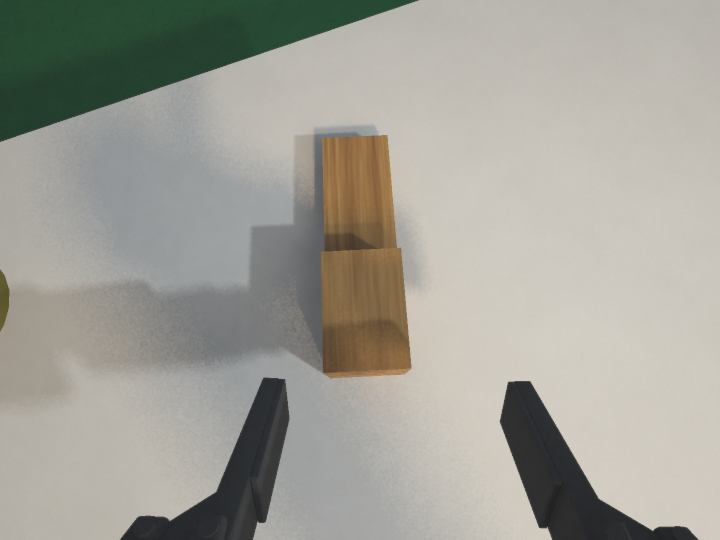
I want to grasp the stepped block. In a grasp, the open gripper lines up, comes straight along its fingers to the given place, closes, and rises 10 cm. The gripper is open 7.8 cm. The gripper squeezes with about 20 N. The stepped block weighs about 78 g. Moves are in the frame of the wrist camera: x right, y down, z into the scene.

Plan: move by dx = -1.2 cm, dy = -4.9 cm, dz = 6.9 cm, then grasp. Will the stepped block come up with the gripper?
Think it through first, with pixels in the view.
Open fingertips: [288, 266] and [433, 267]
Their height above the table: 1.5 cm
Way in: clear.
The fingers overlap it by 4.0 cm from their tips.
Width at the pads: 4.0 cm
Once gripped, the pads press on it head-on.
Weight: about 78 g
Center of mass: [361, 268]
The pads can hold that.
Answer: Yes
